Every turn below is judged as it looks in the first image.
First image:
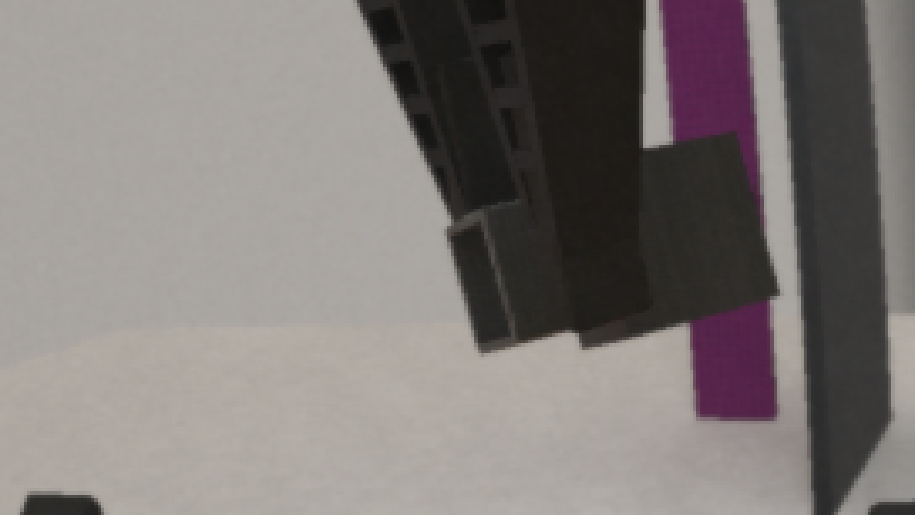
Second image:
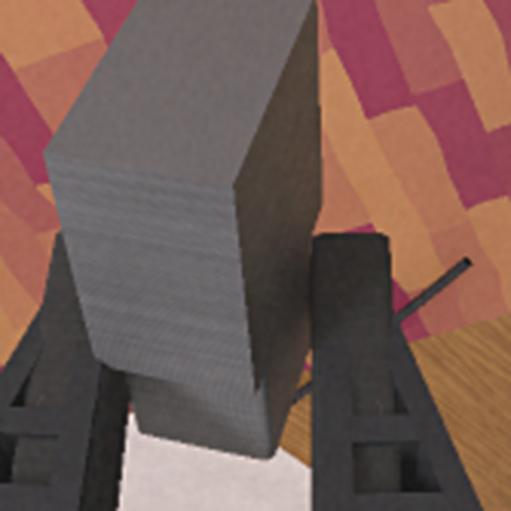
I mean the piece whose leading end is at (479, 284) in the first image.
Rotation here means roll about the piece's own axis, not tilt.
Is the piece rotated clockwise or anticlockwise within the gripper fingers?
anticlockwise

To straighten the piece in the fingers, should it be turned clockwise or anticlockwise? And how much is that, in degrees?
14 degrees clockwise
